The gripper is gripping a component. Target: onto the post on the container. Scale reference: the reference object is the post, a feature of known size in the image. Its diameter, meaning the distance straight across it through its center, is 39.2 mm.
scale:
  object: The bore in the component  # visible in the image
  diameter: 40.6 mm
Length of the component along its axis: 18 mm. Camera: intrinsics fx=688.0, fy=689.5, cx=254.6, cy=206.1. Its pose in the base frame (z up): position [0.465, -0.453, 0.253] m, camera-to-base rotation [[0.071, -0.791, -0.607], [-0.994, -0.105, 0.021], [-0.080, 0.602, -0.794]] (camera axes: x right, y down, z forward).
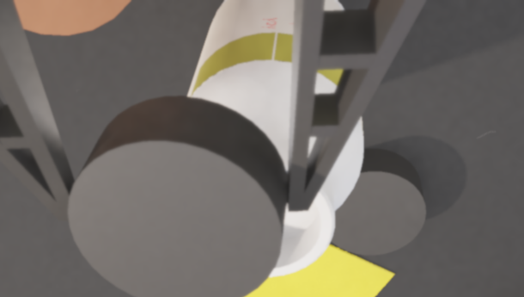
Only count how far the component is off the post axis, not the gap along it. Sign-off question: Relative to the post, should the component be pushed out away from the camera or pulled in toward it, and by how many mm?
Out away from the camera, 20.3 mm

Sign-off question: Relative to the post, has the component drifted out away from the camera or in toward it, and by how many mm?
In toward the camera, 20.3 mm

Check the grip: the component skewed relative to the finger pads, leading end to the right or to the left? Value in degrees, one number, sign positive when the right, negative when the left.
9

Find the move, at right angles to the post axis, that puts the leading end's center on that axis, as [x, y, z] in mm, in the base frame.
[-22.1, -16.6, 0.0]

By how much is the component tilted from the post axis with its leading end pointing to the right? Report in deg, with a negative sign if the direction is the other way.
2

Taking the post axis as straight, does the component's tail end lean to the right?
No

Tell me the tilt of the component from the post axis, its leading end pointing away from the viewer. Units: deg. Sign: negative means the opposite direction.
-1

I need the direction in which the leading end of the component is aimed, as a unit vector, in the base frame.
[0.02, -0.03, -1.00]

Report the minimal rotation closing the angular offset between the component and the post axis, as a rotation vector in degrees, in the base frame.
[2, 1, 0]

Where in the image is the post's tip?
(260, 224)

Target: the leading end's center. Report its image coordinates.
(190, 182)

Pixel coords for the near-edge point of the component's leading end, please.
(202, 97)

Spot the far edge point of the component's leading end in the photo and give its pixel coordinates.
(180, 254)

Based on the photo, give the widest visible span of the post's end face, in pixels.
142 px

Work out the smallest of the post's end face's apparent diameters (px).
110 px

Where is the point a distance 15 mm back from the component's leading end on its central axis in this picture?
(177, 224)

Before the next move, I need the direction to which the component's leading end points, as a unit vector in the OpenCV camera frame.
[0.11, -0.61, 0.78]

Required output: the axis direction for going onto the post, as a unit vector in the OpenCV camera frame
[0.08, -0.60, 0.79]

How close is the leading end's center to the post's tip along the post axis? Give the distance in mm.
15.1 mm

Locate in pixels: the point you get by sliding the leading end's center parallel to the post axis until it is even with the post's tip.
(199, 147)
